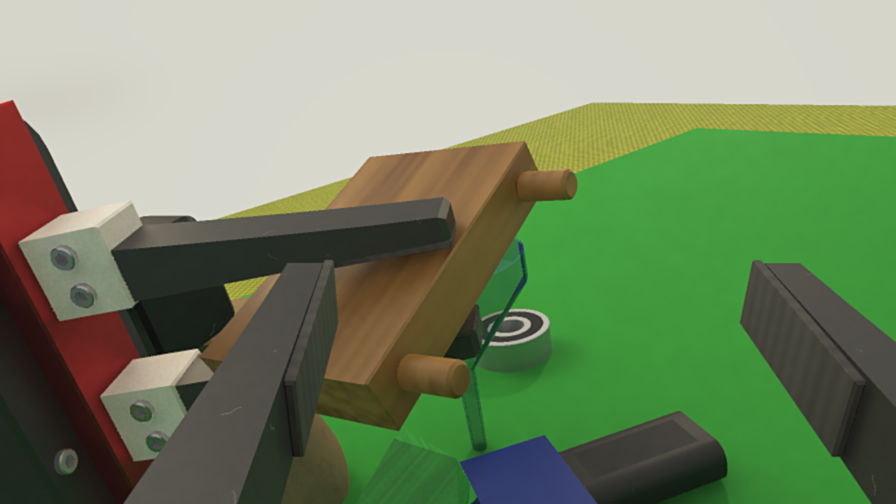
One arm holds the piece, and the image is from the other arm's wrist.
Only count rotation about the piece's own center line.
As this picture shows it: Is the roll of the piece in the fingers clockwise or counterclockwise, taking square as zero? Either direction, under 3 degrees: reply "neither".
counterclockwise
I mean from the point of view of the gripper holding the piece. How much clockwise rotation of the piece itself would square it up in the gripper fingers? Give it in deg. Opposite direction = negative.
-16
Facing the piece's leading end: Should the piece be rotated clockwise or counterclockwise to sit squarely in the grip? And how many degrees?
16 degrees clockwise
